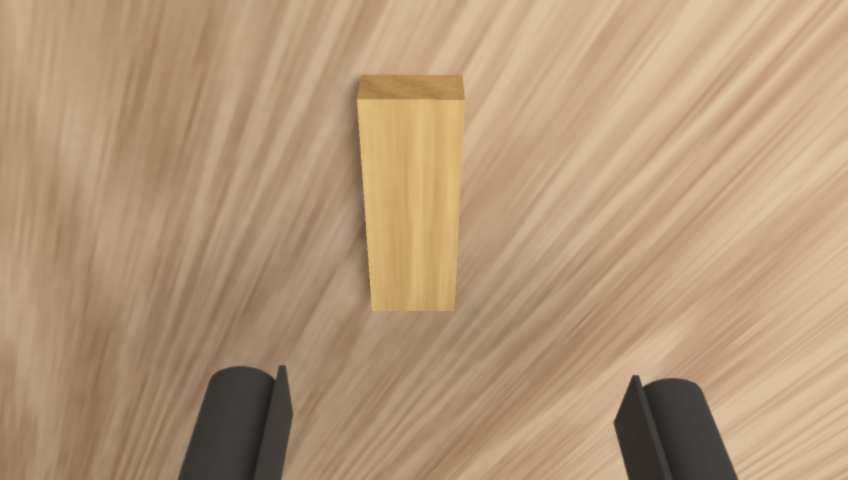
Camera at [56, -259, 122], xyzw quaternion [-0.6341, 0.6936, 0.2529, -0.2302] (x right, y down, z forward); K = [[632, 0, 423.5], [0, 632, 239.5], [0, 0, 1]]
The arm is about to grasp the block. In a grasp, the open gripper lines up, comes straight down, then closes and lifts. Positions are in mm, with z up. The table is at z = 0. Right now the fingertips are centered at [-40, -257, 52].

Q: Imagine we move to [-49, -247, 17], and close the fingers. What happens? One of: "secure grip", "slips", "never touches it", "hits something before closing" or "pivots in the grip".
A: never touches it

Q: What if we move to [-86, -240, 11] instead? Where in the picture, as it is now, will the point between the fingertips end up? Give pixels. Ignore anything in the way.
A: [401, 374]

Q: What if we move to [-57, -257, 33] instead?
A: [457, 368]
